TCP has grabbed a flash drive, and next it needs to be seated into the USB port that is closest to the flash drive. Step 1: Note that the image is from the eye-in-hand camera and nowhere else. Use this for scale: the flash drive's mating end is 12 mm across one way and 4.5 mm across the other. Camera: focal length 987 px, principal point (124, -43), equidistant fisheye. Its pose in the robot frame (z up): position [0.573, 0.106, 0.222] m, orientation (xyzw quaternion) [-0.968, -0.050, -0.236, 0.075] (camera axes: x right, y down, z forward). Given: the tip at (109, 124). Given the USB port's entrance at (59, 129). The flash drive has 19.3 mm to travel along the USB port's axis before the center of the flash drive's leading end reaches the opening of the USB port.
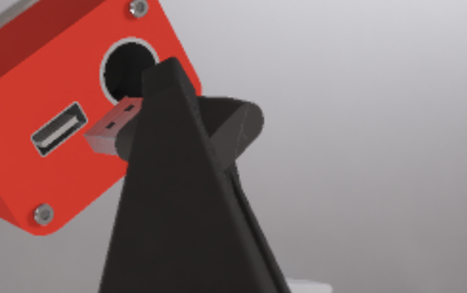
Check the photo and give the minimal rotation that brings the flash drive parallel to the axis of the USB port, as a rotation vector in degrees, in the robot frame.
[4, -2, -1]
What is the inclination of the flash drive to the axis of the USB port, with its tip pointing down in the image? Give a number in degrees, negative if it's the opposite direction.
+5
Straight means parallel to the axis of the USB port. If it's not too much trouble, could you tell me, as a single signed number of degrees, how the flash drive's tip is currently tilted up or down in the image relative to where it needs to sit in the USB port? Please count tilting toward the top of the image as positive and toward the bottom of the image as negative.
-5°
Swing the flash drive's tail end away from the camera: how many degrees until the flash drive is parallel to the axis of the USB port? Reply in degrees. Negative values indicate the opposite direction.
-1
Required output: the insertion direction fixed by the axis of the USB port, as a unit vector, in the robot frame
[-0.08, 0.10, -0.99]
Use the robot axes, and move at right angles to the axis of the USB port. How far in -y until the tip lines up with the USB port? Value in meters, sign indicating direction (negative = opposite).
+0.004
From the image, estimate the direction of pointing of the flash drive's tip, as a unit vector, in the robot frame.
[-0.11, 0.02, -0.99]
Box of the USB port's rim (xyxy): [31, 102, 87, 156]
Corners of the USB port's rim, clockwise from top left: (31, 137), (76, 102), (87, 121), (42, 156)
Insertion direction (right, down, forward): [-0.52, 0.02, 0.85]
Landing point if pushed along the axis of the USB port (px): (62, 112)
